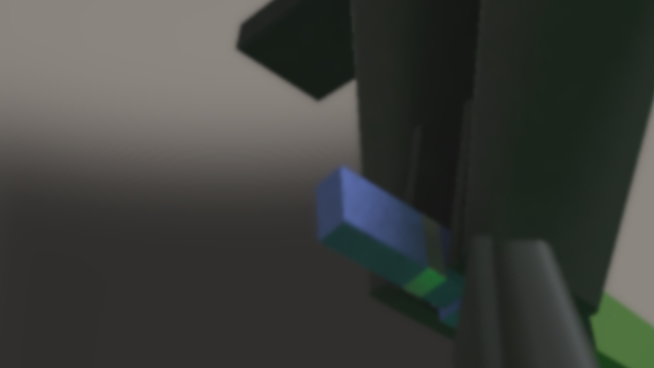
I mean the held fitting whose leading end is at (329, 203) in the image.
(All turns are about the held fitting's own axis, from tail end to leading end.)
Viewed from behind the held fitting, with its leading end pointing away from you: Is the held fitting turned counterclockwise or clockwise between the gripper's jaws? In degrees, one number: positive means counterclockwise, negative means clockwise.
-16
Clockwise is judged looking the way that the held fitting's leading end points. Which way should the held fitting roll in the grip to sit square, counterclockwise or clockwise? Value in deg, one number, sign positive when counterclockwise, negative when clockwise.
16
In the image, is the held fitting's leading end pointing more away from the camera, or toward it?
Toward
